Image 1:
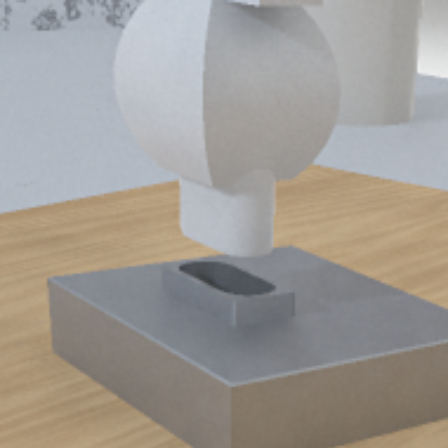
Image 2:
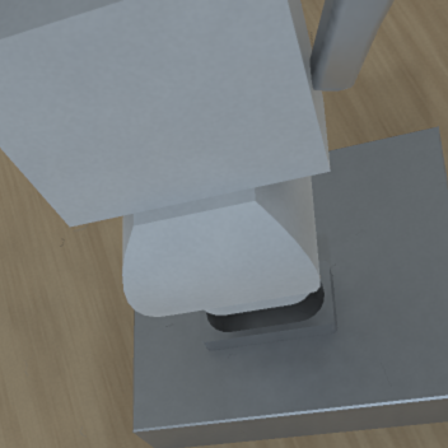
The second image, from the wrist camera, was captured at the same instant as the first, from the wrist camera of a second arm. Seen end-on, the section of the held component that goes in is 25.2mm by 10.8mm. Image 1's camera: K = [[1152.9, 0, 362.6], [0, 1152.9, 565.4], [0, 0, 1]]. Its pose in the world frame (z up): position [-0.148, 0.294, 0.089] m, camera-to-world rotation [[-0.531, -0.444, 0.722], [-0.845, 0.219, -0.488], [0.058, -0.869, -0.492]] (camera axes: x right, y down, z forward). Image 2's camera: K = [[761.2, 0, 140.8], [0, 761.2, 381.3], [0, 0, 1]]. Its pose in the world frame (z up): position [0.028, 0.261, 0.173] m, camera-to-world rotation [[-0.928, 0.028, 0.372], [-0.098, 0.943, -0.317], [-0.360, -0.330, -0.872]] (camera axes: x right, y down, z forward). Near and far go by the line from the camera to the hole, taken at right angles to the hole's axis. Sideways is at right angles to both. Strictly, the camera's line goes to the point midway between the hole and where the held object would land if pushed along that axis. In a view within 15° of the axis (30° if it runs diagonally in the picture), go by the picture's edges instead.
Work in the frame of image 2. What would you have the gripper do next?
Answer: It's lined up and straight, so guide it straight in.

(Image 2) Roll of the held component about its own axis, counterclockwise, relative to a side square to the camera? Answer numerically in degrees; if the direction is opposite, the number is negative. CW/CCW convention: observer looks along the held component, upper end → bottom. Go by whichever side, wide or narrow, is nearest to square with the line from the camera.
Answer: -21.5

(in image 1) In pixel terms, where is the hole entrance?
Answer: (226, 277)

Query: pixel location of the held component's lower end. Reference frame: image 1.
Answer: (226, 241)

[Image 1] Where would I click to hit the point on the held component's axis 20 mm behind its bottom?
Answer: (225, 138)

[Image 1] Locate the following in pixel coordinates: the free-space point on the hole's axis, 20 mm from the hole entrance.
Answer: (226, 177)

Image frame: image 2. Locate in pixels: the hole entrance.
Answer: (263, 302)

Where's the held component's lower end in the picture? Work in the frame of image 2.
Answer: (256, 287)

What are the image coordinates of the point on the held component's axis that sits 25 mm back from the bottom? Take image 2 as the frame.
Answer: (224, 228)

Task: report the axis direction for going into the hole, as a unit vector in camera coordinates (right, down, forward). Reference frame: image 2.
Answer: [0.36, 0.33, 0.87]

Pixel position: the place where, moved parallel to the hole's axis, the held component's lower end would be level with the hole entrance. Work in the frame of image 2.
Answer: (263, 302)

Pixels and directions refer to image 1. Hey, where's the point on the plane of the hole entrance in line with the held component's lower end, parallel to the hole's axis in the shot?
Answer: (226, 277)
